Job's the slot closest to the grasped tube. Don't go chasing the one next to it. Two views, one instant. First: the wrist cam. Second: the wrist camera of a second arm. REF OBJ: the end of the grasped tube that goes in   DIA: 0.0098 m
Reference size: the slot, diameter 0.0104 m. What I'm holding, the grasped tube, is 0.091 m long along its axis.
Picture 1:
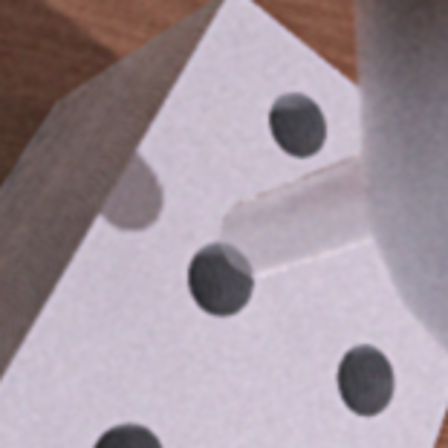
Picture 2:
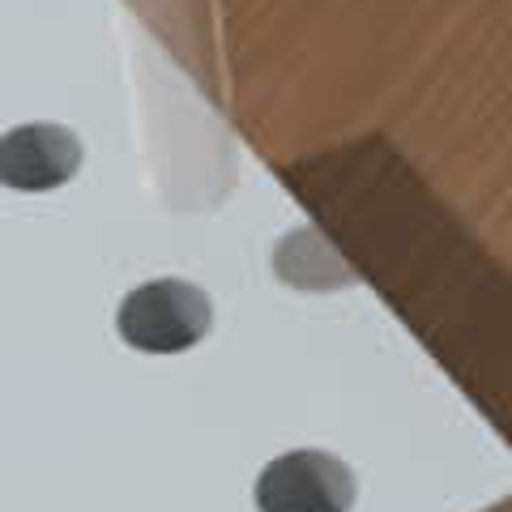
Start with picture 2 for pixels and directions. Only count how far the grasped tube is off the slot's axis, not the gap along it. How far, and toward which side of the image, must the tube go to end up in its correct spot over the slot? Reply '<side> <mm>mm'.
left 5mm
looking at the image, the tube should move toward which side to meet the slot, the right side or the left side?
the left side
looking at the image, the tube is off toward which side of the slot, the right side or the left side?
the right side
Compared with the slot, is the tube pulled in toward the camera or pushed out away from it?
Pushed out
